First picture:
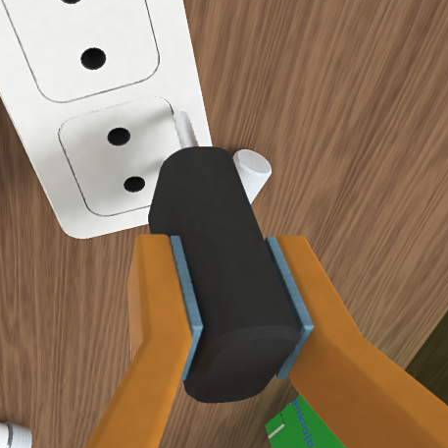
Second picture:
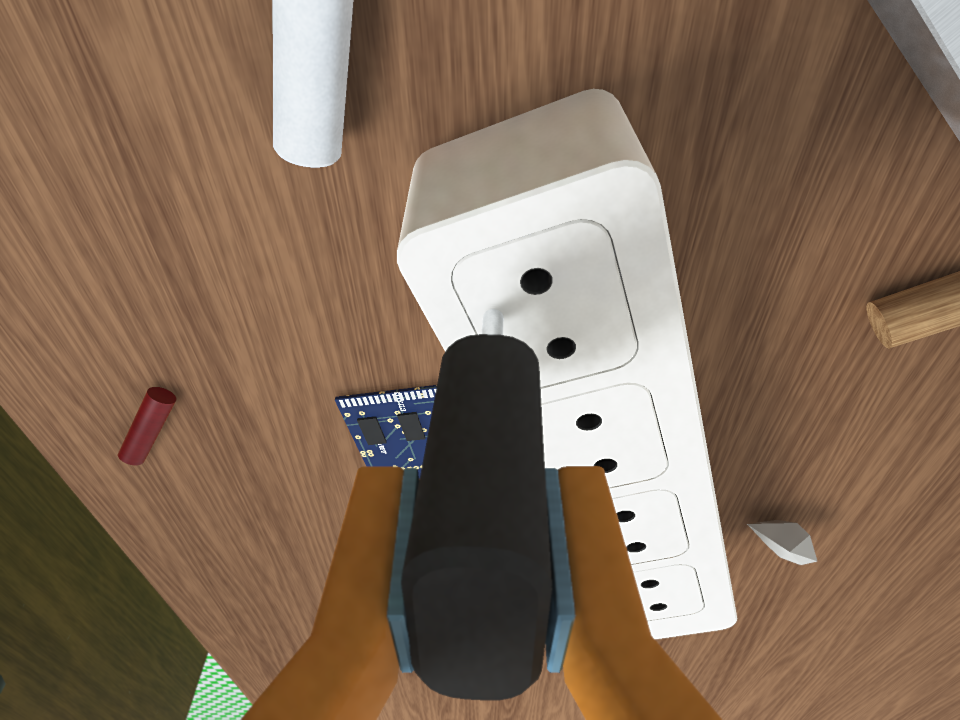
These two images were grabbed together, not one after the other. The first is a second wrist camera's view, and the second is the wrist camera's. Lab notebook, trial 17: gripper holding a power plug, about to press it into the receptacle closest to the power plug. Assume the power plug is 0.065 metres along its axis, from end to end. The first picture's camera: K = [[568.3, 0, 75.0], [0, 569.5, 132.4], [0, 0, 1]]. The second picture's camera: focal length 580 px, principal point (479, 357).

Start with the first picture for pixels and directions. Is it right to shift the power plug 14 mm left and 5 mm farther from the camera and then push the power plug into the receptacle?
Not yet. Tilt the power plug's back end 8° closer to the camera, pivoting on its tip. Roll it 20° counterclockwise, as seen from its back end. Then make that move, and push it straight in.
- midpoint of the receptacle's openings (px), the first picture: (126, 161)
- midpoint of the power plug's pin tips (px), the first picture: (173, 140)
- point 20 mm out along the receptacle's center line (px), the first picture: (135, 210)
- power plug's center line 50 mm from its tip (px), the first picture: (221, 305)
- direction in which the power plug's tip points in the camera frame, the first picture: [-0.09, -0.70, 0.70]
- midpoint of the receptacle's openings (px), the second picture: (549, 316)
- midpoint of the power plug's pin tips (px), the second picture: (492, 354)
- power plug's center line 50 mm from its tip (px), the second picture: (481, 544)
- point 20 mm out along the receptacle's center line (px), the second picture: (559, 383)
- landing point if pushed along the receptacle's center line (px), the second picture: (492, 349)
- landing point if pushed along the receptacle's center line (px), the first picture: (172, 137)
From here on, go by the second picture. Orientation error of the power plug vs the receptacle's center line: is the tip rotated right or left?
right
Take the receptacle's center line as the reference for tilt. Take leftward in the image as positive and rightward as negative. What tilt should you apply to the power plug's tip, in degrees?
2°
